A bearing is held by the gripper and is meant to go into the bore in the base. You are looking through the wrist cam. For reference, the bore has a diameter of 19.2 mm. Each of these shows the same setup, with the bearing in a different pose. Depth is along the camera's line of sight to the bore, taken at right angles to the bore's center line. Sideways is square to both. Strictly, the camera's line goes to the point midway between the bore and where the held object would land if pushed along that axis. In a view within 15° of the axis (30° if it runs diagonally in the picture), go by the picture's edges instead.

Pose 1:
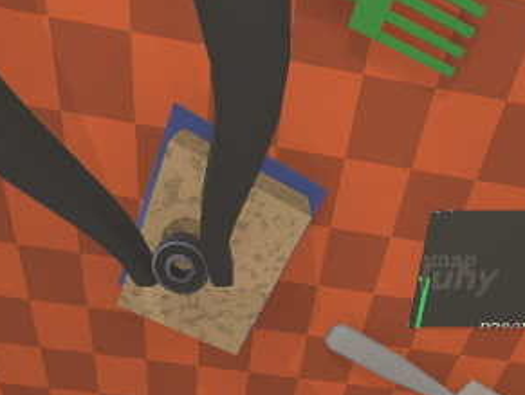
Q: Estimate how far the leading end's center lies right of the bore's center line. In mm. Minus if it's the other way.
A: 0.0
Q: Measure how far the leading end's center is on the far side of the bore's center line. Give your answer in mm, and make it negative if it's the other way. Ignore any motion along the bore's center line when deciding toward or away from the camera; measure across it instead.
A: 0.0
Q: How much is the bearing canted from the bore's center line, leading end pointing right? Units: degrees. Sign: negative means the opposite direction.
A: 0
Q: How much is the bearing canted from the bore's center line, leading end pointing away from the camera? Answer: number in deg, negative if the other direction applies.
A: 0
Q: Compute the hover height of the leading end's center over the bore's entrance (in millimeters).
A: 10.9 mm

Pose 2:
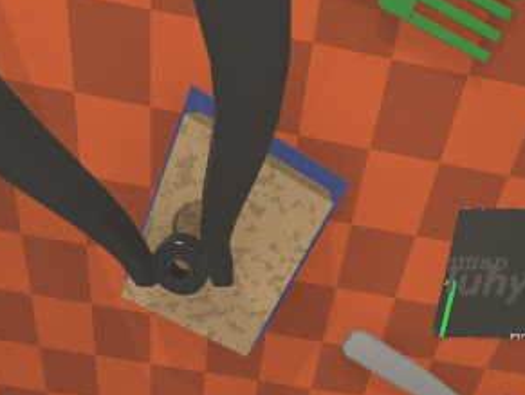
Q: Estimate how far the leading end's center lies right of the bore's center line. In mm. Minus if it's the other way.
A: -5.6
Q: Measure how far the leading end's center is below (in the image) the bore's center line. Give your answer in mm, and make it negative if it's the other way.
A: +7.6
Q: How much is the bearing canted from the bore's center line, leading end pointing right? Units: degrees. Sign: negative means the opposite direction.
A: +3
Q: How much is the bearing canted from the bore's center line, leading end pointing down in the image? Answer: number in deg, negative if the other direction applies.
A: -7
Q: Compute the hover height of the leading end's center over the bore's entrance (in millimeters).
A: 2.8 mm

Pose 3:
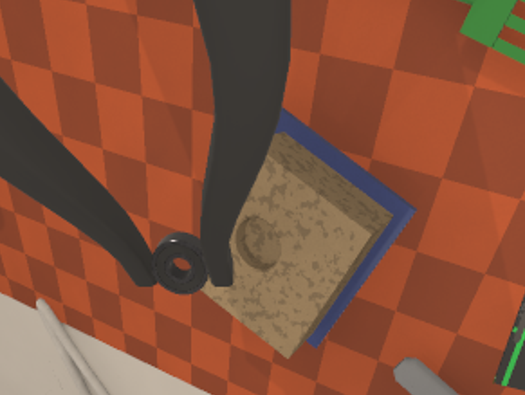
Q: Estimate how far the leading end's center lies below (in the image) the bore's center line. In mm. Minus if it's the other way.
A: -7.3
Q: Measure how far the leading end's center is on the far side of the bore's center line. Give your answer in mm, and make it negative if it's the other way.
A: +10.3
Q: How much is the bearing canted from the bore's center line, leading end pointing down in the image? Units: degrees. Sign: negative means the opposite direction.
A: -15
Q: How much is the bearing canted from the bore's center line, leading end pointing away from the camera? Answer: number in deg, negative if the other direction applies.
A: +24
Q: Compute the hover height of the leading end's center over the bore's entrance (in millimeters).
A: 26.7 mm

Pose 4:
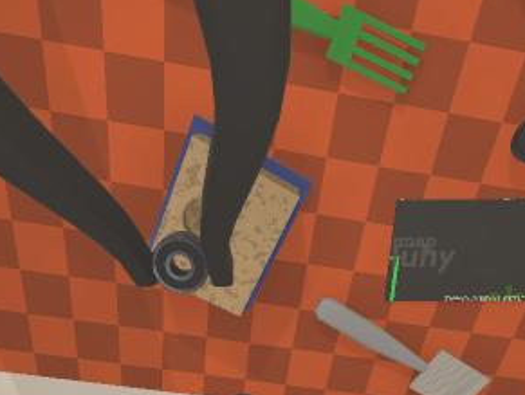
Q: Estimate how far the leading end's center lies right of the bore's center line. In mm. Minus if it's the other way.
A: +2.0
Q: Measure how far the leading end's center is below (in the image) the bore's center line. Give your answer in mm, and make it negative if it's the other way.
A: -0.2
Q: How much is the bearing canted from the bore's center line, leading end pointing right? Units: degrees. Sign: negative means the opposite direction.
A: 0
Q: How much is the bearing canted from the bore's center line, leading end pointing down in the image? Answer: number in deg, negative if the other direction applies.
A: 0
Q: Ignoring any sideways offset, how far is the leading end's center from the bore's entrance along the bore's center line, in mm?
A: Can't tell exactly when looking along the axis: about 50 to 73 mm. A look from the side would settle it.

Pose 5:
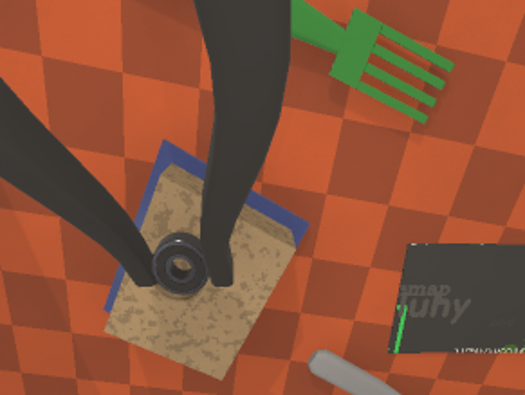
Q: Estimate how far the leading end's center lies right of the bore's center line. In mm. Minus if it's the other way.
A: 0.0
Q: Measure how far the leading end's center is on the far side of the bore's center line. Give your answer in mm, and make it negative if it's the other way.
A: -10.5
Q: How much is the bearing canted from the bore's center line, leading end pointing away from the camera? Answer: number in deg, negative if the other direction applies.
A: -3
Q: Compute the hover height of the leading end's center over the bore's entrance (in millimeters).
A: 9.1 mm

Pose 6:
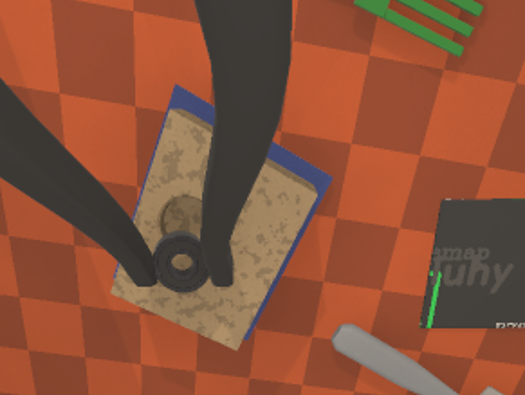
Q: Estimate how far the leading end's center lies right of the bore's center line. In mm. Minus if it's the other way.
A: -2.4
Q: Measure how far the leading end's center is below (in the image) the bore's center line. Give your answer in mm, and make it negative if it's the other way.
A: +9.2
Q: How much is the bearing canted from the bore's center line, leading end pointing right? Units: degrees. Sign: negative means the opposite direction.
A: -12
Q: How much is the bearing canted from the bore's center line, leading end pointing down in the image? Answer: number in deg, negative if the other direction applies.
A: +1
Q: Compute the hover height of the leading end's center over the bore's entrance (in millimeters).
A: 4.3 mm

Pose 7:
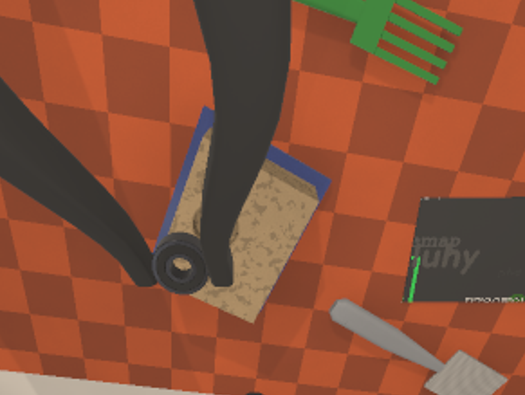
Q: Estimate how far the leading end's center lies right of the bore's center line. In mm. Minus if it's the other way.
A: -6.8
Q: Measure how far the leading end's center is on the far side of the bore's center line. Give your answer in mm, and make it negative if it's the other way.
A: -1.4
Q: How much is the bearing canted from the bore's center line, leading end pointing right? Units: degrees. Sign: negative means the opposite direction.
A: -3
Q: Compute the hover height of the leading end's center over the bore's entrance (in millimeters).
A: 45.6 mm

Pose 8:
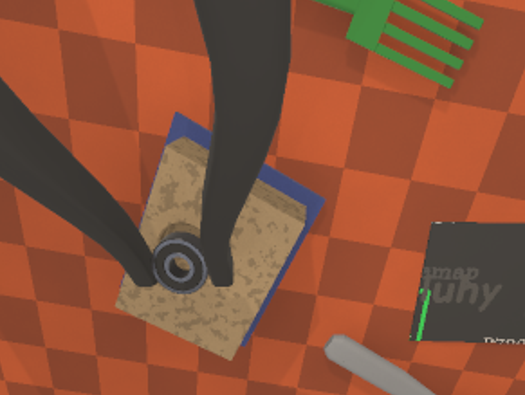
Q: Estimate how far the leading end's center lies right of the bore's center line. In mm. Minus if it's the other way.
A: +3.1
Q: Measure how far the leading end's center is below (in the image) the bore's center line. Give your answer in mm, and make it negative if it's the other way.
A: -1.5
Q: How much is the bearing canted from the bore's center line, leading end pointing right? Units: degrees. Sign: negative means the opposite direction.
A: 0
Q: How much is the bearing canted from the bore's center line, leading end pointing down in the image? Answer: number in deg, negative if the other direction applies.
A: 0
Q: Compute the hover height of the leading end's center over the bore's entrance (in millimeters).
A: 11.9 mm
